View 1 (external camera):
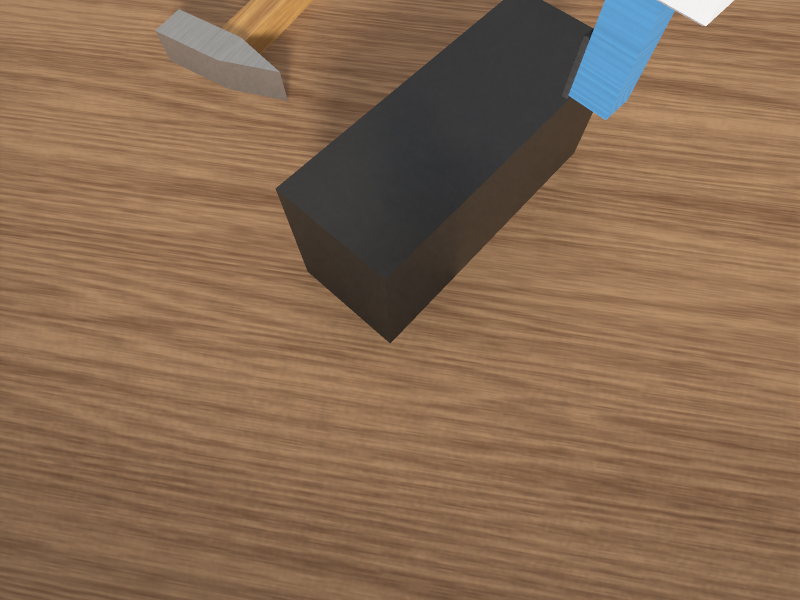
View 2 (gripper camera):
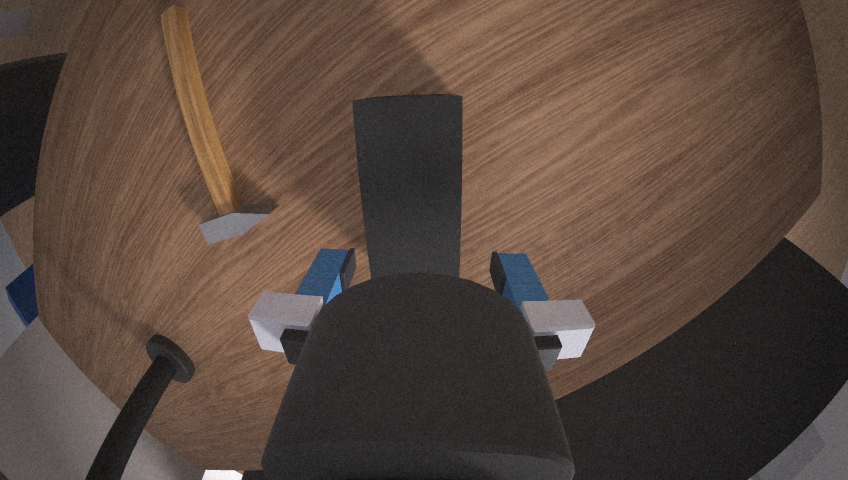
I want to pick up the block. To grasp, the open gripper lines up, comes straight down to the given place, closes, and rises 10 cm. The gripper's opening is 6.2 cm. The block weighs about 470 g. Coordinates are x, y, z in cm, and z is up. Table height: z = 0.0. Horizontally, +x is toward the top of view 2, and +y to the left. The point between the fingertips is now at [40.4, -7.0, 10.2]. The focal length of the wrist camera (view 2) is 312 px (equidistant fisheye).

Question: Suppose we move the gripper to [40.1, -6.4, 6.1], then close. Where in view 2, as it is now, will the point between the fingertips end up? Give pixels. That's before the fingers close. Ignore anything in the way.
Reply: [412, 226]

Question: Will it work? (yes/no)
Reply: yes
